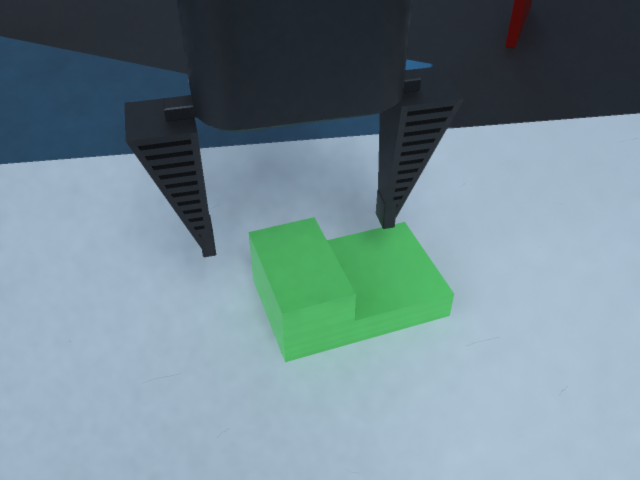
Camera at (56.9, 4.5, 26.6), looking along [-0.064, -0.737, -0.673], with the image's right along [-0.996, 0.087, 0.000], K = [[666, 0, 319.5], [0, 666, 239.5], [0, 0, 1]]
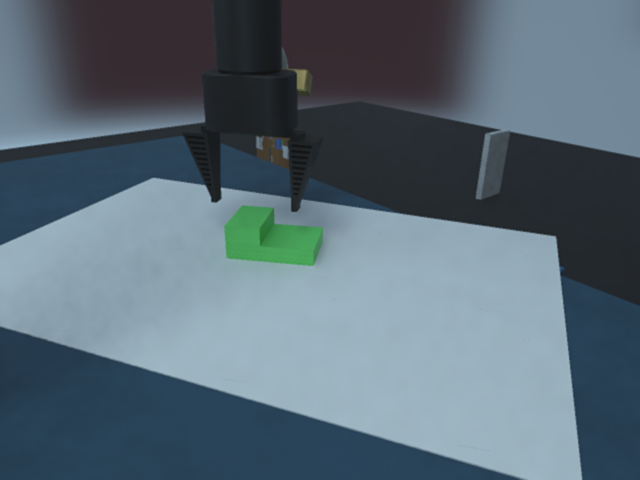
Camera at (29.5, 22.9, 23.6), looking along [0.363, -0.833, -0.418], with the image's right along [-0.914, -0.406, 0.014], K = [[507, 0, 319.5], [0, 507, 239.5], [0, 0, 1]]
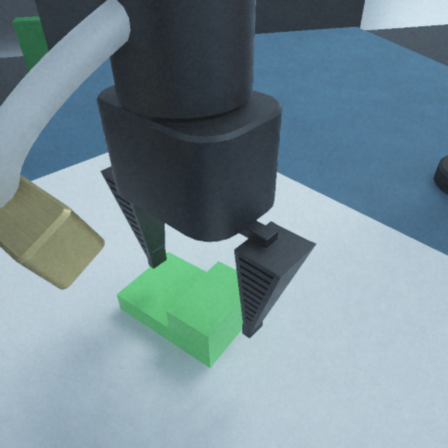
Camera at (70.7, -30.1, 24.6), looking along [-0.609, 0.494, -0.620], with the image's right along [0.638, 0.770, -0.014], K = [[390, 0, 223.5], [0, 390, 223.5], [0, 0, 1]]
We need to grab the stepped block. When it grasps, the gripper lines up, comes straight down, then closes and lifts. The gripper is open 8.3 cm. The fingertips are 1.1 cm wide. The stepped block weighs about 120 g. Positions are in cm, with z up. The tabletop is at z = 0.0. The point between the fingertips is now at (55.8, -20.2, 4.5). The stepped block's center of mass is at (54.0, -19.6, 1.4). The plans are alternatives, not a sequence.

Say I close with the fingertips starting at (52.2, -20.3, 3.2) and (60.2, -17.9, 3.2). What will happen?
It's held firmly, and lifts cleanly.

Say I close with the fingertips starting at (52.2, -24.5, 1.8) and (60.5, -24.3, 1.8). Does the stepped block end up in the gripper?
No.

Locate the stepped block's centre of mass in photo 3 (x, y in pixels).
(194, 303)
